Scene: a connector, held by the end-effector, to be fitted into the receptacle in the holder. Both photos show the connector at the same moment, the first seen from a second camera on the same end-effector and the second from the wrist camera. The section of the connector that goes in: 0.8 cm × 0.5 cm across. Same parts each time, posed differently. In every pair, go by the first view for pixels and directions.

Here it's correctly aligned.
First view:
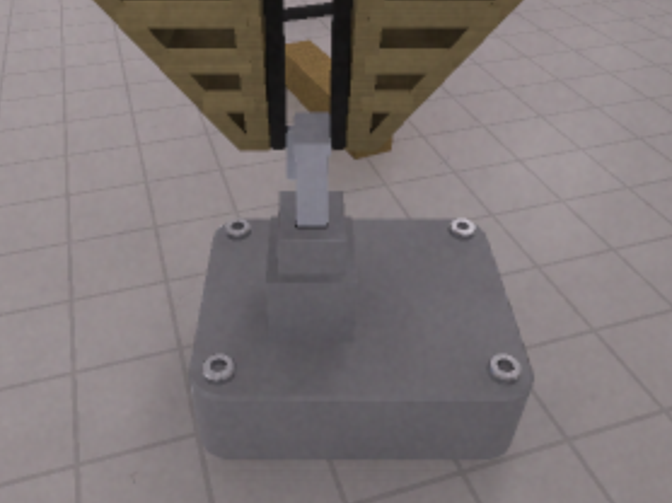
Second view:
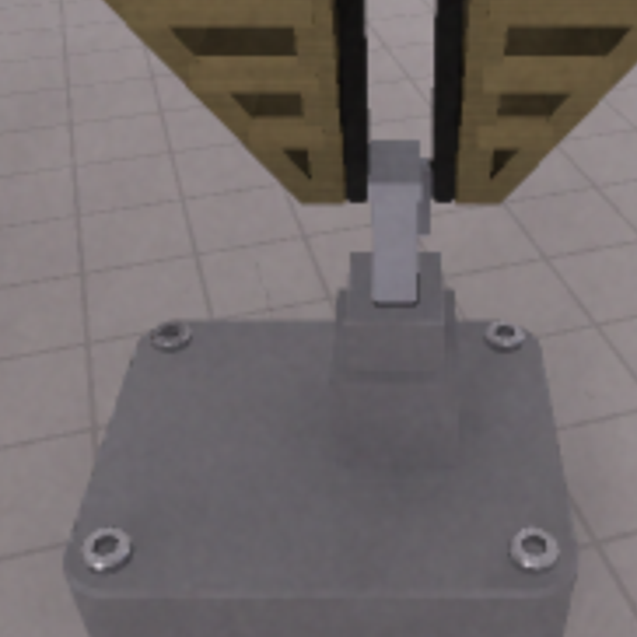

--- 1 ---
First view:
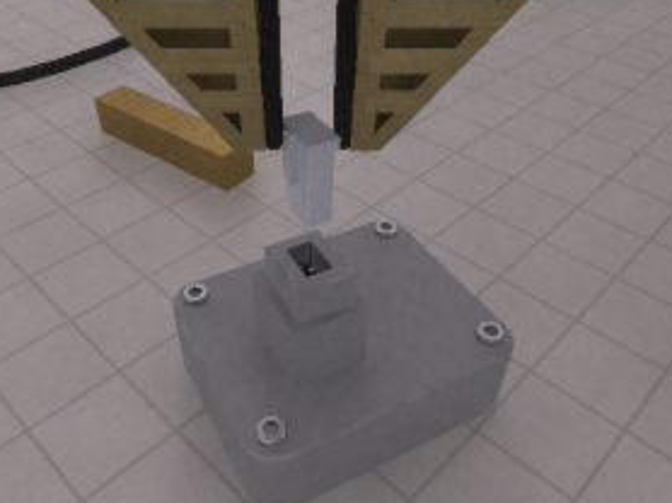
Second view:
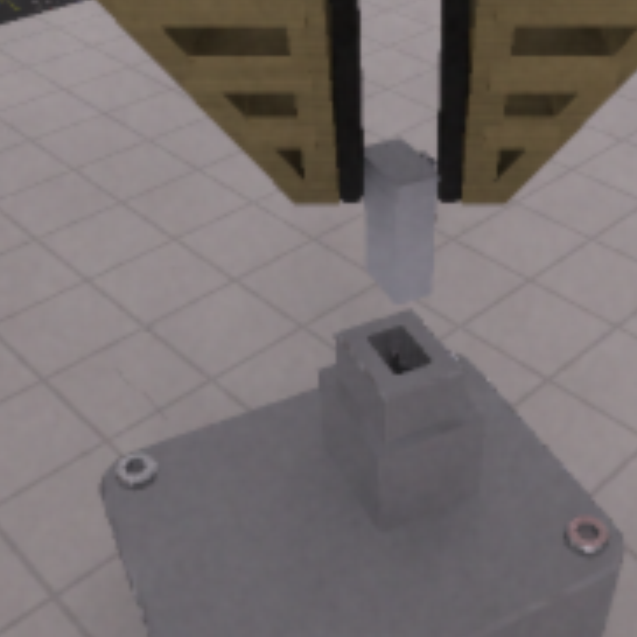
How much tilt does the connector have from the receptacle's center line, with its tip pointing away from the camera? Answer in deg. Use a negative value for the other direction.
0.2

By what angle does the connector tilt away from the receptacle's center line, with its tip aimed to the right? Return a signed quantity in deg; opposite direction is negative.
0.0

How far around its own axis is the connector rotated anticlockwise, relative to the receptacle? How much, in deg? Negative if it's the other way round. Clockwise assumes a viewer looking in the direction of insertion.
0.0

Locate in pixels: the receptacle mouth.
[309, 258]

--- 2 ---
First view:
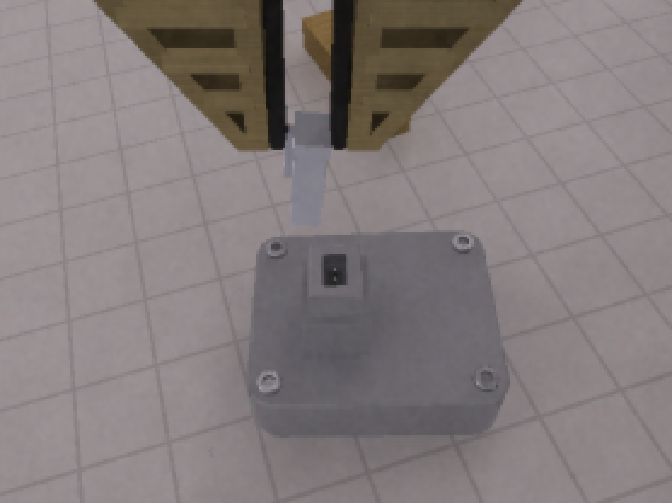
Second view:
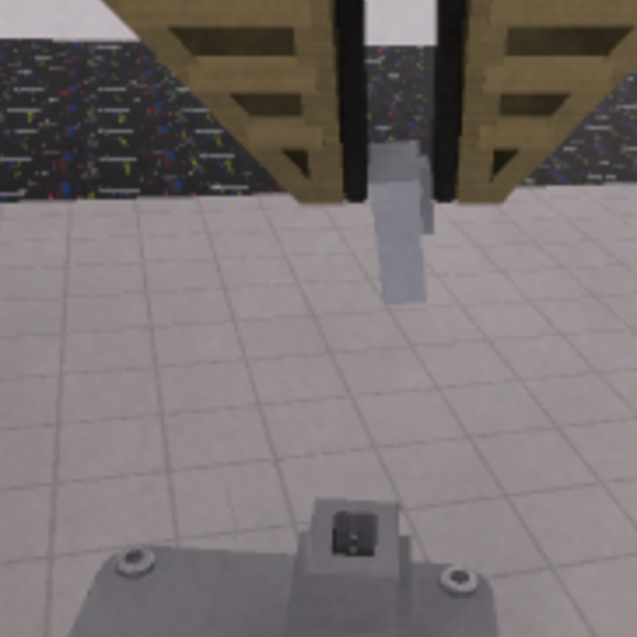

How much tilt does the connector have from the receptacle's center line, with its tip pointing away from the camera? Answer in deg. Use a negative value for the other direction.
-9.7

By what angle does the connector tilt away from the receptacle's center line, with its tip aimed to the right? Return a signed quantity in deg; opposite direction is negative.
-8.7

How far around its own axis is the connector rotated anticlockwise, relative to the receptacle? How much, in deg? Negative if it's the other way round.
0.9

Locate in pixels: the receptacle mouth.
[334, 269]

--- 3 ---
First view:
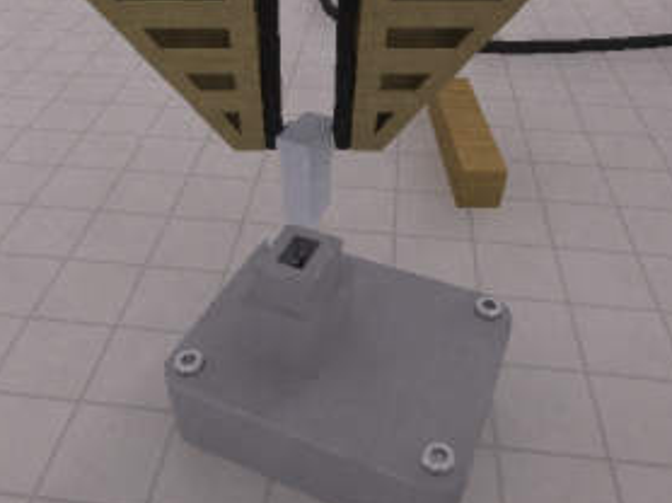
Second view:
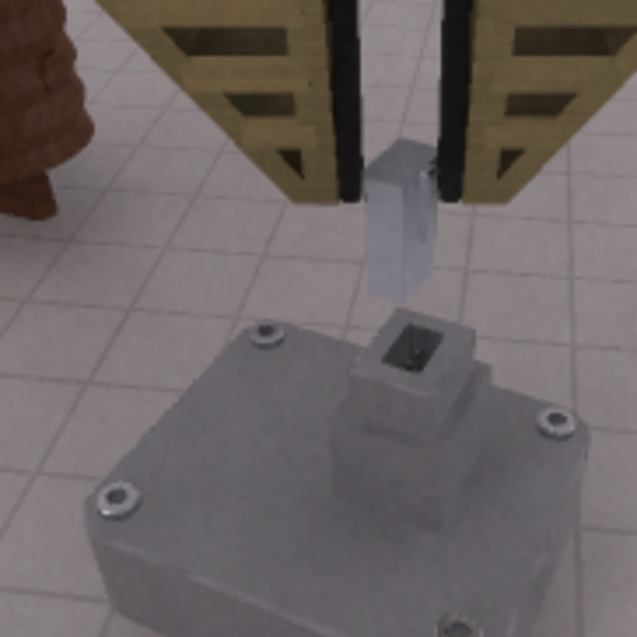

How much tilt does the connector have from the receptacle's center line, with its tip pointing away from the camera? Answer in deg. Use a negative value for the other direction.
0.0

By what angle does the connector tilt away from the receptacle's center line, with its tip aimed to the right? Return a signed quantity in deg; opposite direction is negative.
0.0

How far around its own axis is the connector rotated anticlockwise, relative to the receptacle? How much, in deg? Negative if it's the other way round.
-4.4

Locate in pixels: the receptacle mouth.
[298, 251]

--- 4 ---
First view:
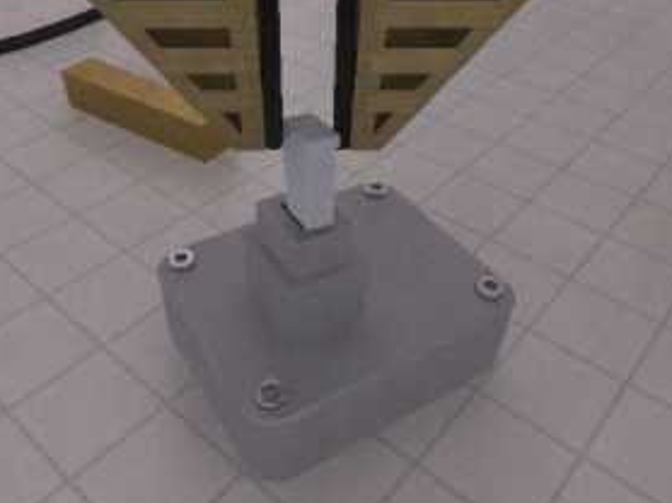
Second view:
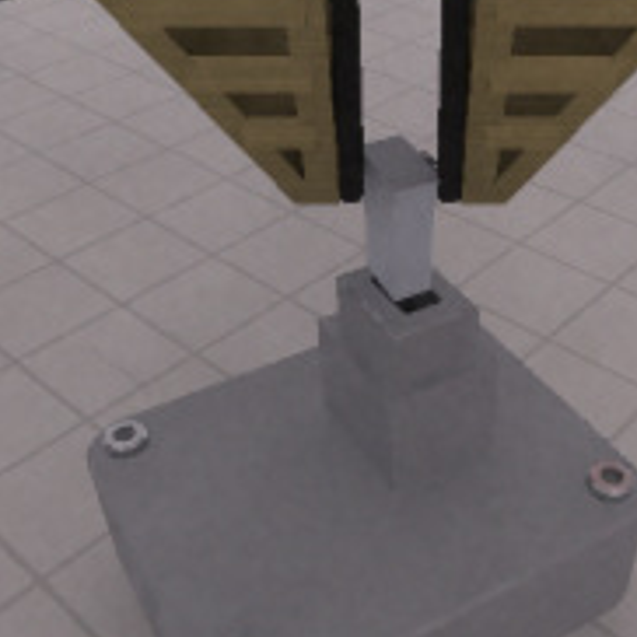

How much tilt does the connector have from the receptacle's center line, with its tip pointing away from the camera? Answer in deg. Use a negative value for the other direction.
-5.5

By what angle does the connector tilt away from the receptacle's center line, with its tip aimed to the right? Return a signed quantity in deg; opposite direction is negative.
0.9

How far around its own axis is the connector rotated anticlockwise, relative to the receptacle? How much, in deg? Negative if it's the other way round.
-4.2

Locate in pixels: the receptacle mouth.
[304, 212]

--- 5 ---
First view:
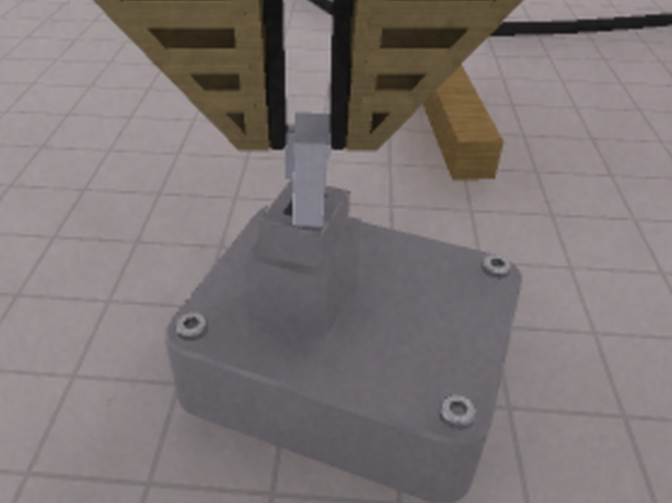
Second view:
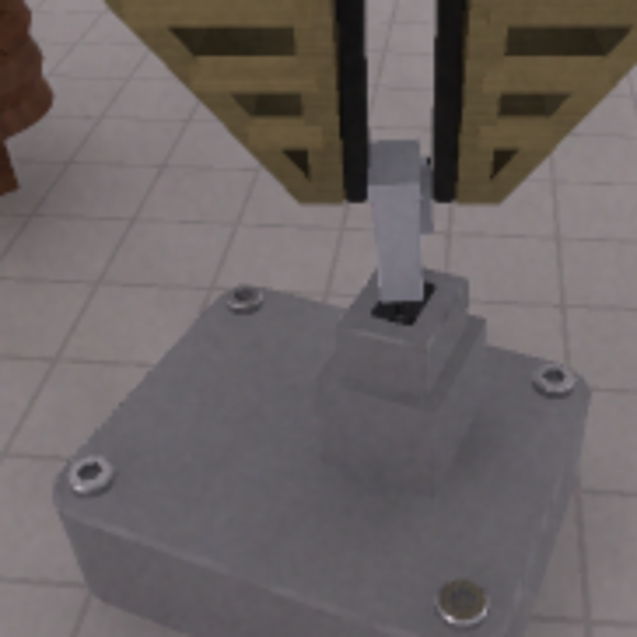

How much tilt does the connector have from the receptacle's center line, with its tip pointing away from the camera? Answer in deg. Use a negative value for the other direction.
0.3

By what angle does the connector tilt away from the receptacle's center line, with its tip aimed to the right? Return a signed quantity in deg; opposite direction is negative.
-2.7

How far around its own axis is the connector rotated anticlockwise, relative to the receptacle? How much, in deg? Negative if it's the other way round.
22.2

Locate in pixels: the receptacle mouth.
[305, 204]
